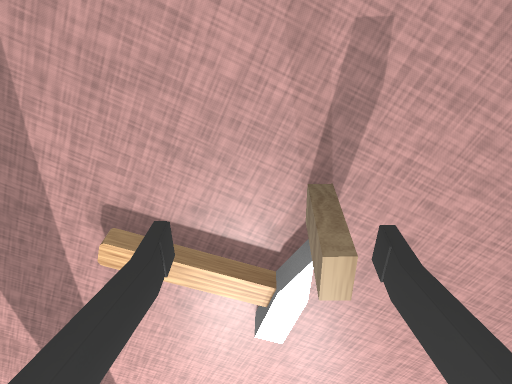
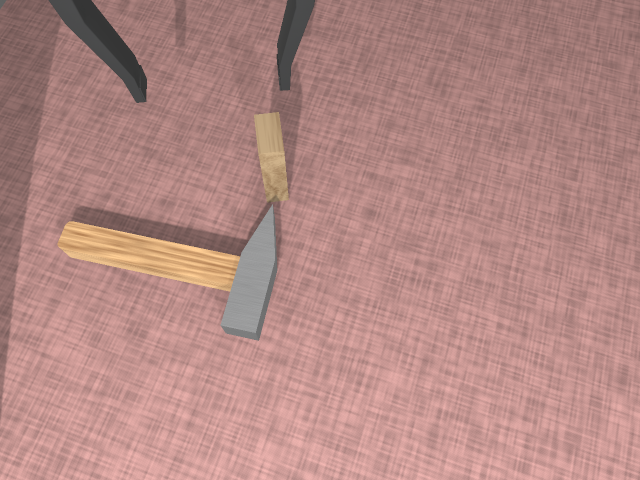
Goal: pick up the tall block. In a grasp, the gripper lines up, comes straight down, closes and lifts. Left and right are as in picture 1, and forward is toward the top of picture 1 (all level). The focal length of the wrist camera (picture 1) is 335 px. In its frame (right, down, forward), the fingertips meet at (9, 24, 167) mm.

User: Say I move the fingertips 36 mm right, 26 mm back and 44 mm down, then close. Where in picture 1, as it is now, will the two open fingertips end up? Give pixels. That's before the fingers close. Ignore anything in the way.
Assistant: (249, 228) and (405, 231)

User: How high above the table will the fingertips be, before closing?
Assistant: 52 mm

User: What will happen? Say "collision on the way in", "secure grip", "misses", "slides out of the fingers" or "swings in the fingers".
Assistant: secure grip
